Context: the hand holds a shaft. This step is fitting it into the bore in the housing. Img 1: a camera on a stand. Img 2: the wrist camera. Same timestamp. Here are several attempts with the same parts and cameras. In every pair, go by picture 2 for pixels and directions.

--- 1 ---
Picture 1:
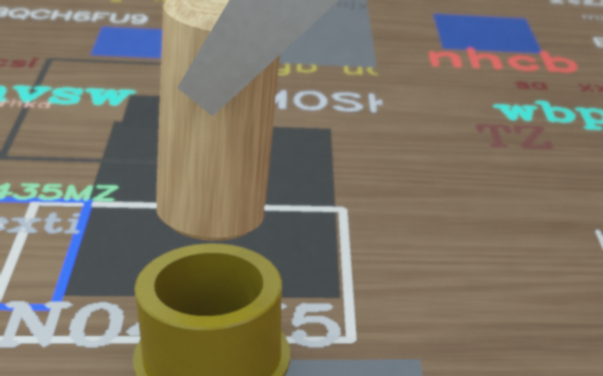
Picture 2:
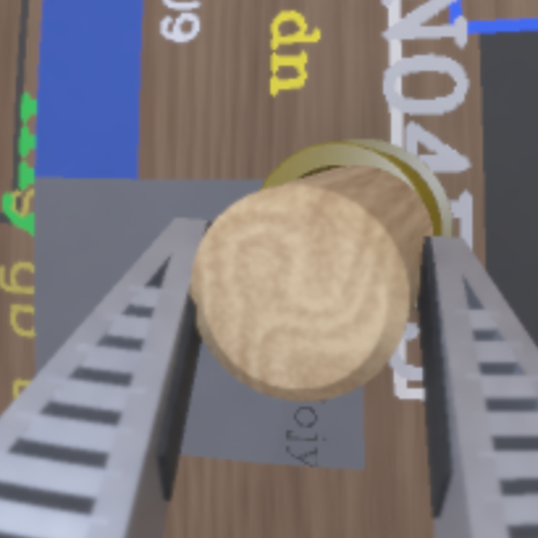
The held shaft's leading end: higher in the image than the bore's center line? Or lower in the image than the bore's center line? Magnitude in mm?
Lower, 0.1 mm
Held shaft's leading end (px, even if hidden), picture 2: [360, 237]
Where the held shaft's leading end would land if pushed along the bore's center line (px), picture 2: [375, 234]

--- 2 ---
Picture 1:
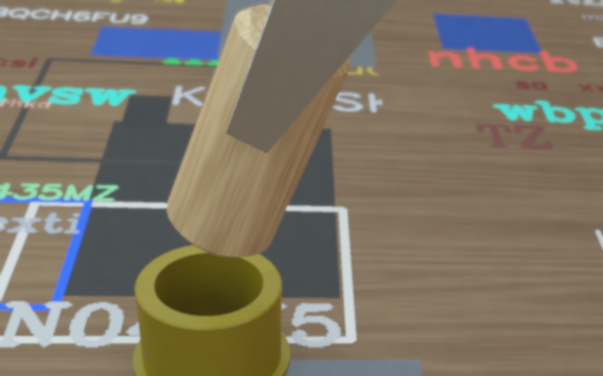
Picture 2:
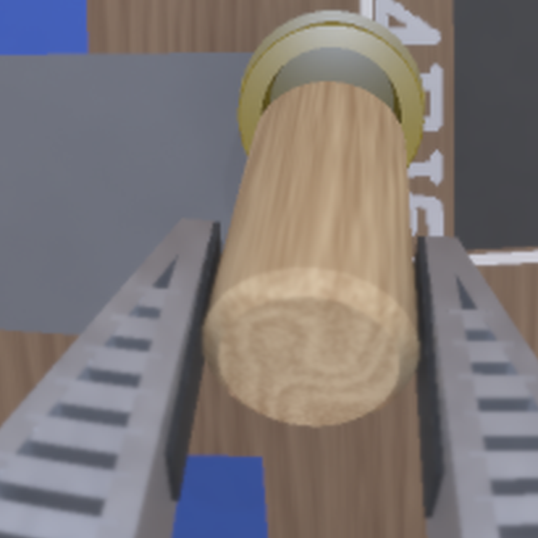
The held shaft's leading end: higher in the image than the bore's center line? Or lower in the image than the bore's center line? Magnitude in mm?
Lower, 2.3 mm
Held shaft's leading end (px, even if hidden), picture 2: [329, 144]
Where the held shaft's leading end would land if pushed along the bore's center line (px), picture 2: [330, 130]

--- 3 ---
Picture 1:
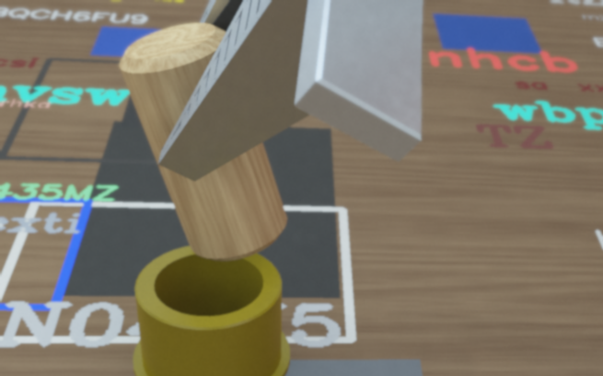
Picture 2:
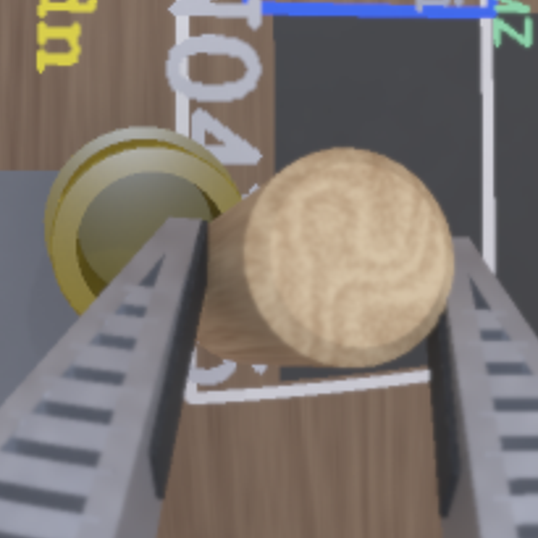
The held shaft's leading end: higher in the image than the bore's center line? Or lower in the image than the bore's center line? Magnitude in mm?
Lower, 6.1 mm
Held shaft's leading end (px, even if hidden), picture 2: [246, 289]
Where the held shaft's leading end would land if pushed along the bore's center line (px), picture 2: [243, 285]

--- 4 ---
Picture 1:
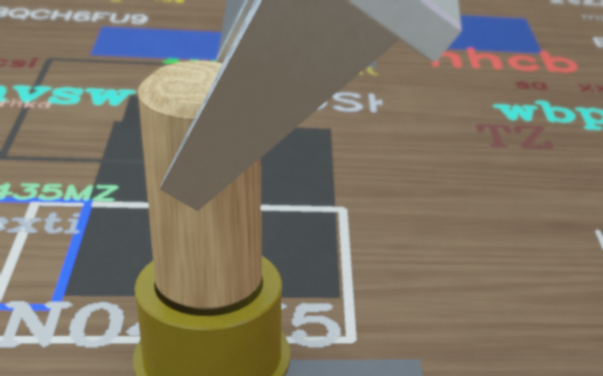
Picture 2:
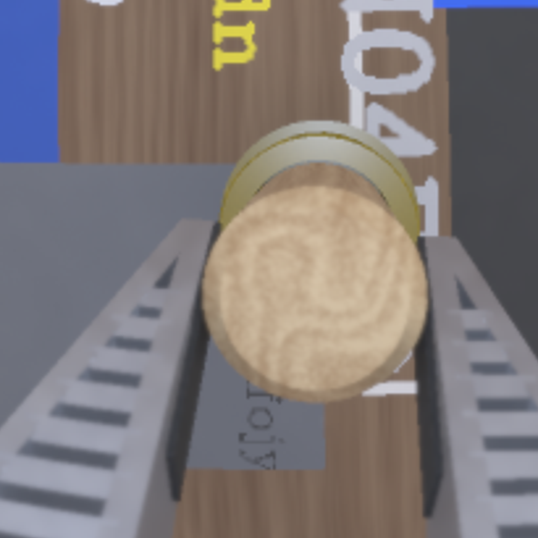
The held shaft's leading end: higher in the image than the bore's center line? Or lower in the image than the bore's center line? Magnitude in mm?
0.0 mm
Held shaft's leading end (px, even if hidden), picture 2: [318, 235]
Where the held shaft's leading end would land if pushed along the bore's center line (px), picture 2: [318, 235]

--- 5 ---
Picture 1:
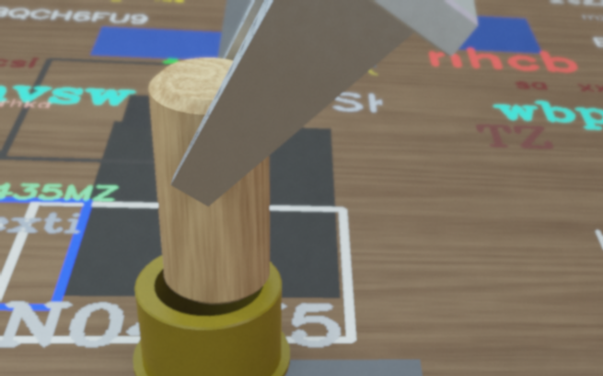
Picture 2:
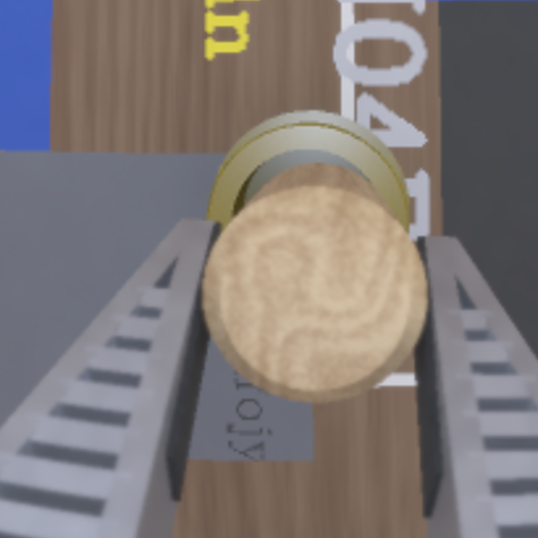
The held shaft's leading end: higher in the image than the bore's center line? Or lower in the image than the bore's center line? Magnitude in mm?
Lower, 1.7 mm
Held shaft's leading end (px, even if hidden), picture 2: [318, 235]
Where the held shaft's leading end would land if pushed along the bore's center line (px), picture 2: [318, 235]

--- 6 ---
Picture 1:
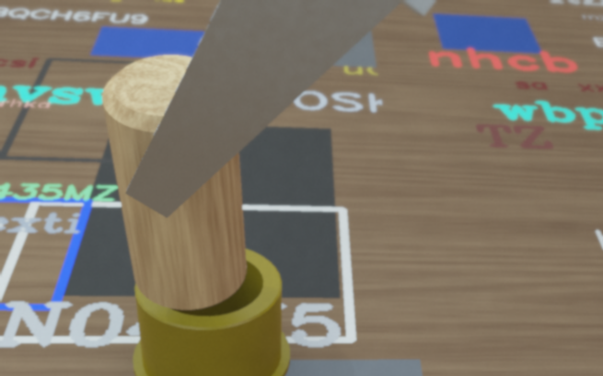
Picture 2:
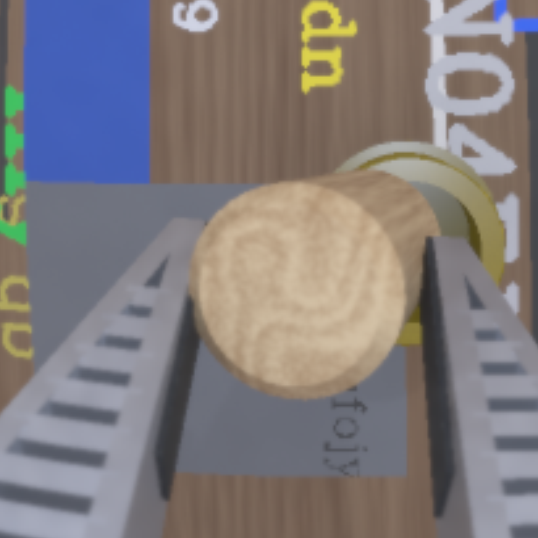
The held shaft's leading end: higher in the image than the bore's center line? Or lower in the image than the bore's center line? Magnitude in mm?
Higher, 2.7 mm
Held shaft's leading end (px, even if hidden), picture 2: [367, 242]
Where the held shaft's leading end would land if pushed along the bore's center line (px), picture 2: [368, 236]
